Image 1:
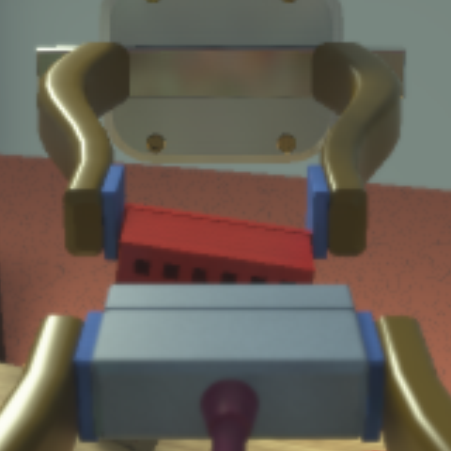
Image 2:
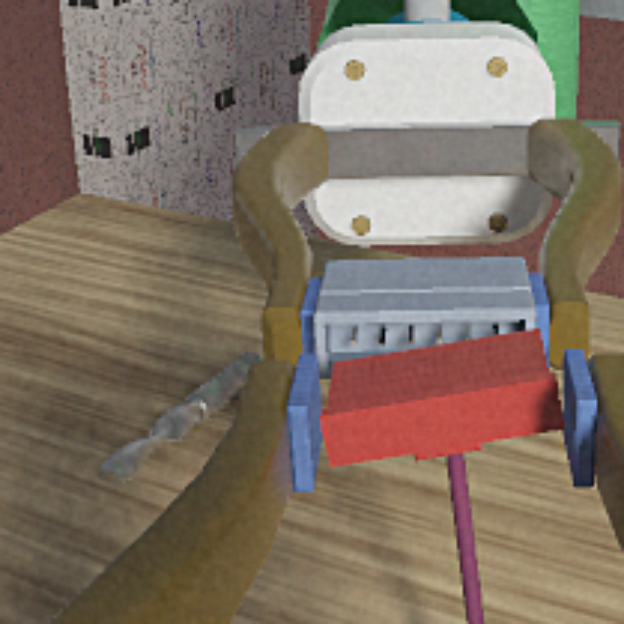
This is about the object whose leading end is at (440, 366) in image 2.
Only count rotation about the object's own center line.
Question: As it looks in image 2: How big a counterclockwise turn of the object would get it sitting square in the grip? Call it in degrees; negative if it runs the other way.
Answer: -9
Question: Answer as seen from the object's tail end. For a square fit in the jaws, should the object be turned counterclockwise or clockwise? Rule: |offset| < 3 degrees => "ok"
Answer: Clockwise
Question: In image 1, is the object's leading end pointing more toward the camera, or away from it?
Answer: Toward
